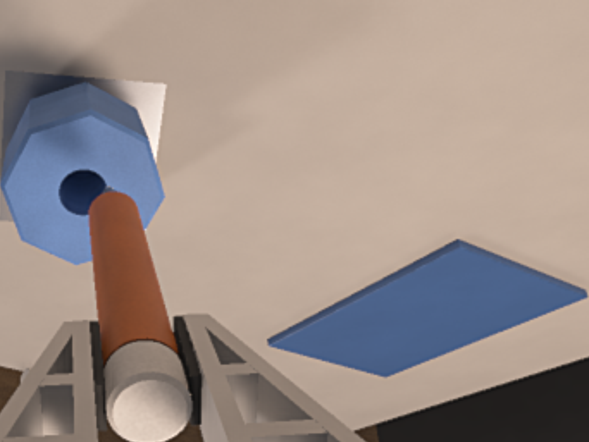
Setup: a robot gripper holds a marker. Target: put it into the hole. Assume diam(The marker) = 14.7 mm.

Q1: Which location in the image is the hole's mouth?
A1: (83,192)

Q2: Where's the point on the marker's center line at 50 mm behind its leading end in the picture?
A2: (119,245)

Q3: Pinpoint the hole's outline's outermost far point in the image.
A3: (86,215)

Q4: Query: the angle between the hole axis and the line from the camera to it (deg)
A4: 21°

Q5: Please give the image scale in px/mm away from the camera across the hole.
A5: 2.8

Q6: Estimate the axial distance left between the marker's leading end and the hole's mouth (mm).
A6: 11.4 mm

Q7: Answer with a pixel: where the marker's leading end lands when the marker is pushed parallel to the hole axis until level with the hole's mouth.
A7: (106,176)

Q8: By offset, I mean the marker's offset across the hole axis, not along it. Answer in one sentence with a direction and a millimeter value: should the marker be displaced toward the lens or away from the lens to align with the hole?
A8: It should be displaced 4.7 mm away from the lens.

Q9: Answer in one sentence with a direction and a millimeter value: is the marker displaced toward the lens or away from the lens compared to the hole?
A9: It is displaced 4.7 mm toward the lens.

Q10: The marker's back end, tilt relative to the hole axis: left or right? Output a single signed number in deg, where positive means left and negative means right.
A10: 0

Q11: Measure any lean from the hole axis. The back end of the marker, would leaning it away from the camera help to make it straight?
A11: Yes
